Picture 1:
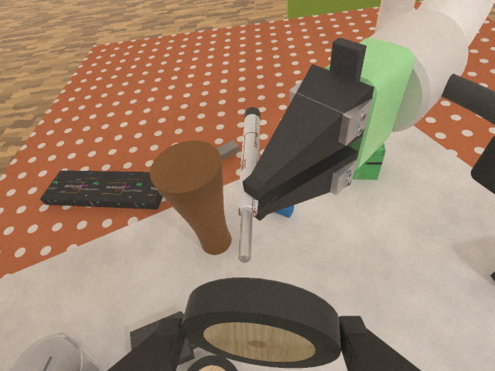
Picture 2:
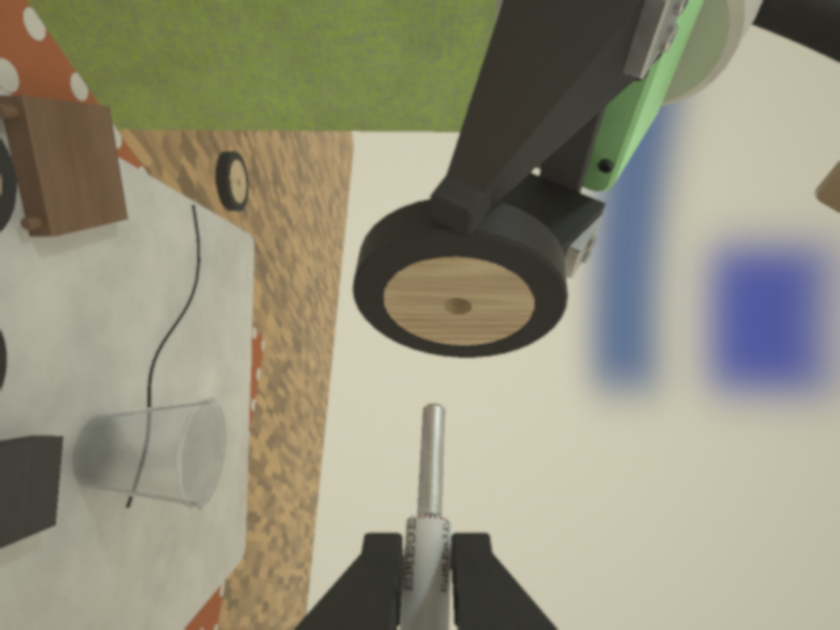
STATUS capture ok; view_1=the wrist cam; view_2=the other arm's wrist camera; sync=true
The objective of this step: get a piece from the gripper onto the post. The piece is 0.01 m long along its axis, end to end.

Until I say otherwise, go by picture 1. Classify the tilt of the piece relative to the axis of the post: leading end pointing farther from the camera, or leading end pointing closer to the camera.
Farther

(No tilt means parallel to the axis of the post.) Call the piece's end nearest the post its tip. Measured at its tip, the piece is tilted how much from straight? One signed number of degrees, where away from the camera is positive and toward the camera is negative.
+2°

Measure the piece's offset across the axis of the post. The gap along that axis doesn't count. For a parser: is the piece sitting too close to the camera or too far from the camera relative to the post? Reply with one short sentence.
It is too close to the camera.

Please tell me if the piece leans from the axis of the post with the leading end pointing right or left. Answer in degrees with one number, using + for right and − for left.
+6
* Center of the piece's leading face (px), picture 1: (261, 312)
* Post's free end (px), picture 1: (244, 260)
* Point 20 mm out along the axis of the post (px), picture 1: (241, 310)
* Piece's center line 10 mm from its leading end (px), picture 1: (258, 343)
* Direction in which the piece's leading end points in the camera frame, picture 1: [0.14, -0.72, 0.68]
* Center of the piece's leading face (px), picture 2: (457, 306)
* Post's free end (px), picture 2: (434, 406)
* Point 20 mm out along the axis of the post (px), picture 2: (437, 329)
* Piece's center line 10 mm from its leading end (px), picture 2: (459, 273)
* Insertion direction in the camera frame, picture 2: [-0.06, 0.88, -0.48]
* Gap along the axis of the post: 22 mm
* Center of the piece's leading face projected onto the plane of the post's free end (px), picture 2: (455, 395)
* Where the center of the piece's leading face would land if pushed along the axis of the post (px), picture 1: (262, 254)

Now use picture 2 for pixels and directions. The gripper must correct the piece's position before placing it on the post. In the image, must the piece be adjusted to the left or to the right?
To the left

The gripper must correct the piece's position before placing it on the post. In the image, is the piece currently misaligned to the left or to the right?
To the right
